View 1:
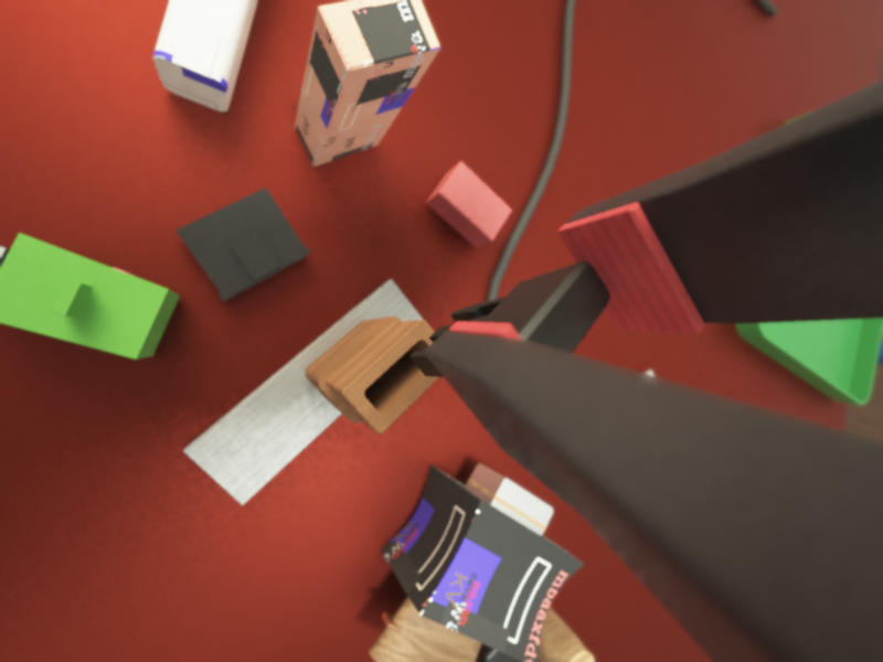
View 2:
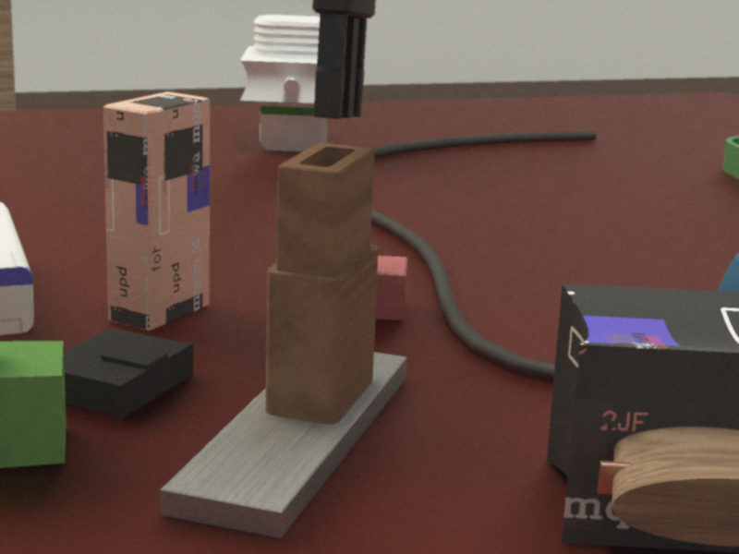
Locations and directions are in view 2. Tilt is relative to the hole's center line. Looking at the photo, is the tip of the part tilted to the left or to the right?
To the left.
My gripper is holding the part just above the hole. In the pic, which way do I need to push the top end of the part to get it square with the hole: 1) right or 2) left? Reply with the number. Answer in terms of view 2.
2
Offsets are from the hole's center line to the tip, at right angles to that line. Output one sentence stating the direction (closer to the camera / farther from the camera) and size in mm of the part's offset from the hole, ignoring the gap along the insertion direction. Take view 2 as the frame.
The part is 11.1 mm farther from the camera.
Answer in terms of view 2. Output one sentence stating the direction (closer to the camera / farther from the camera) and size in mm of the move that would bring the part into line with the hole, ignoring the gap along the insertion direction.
Move it 11.1 mm closer to the camera.
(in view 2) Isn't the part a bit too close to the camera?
No
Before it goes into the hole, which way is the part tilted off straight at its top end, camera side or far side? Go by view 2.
Far side
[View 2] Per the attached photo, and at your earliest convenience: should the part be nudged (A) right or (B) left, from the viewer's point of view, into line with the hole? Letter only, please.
B
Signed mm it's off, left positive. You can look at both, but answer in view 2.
-2.1 mm
